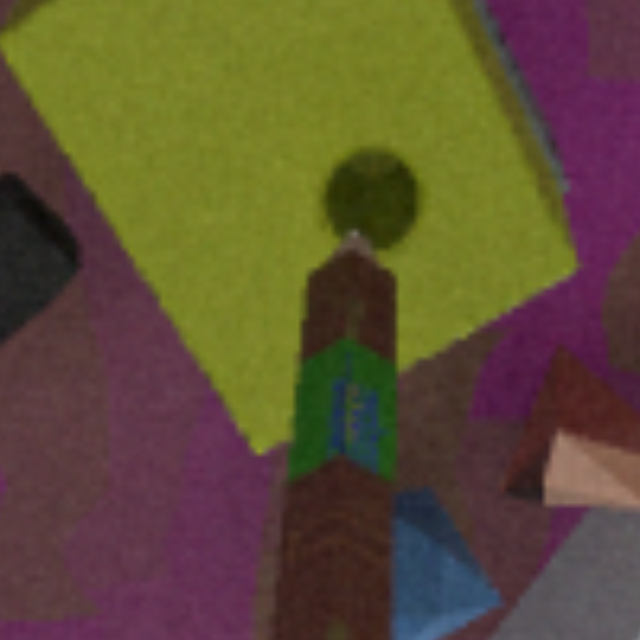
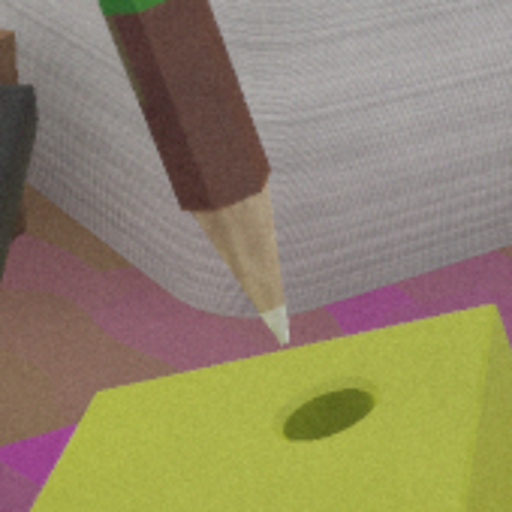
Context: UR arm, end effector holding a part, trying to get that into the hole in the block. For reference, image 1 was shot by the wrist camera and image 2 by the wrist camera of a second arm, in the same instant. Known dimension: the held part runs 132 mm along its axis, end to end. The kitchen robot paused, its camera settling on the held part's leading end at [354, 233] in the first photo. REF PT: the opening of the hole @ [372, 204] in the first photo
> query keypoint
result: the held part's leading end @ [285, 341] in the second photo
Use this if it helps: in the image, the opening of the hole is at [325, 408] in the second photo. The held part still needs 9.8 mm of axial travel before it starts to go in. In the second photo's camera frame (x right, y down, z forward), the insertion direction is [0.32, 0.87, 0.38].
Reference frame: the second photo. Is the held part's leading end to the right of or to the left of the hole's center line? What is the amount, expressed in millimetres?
Left, 1.4 mm
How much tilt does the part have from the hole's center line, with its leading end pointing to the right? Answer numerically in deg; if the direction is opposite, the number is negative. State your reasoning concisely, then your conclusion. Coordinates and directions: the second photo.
Leading end at [285, 341]
30 mm back along its center line: [187, 87]
If it were straight, that would be at [183, 85]
The difference has a component of 2.6 px to the right
At about 10.11 px/mm, that's 2.6 / 10.11 = 0.3 mm
Its tail end leans asin(0.3 / 30) = 1° that way, so its leading end points to the left
So: -1
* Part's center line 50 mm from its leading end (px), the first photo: [344, 442]
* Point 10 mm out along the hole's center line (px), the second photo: [295, 331]
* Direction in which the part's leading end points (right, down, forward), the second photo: [0.31, 0.86, 0.40]
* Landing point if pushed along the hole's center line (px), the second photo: [315, 418]
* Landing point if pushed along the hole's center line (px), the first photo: [355, 204]
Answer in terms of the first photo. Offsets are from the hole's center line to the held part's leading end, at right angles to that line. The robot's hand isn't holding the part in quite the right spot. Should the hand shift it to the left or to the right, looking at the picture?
It should shift it to the right.
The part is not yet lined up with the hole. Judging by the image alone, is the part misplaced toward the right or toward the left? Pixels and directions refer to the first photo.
Toward the left
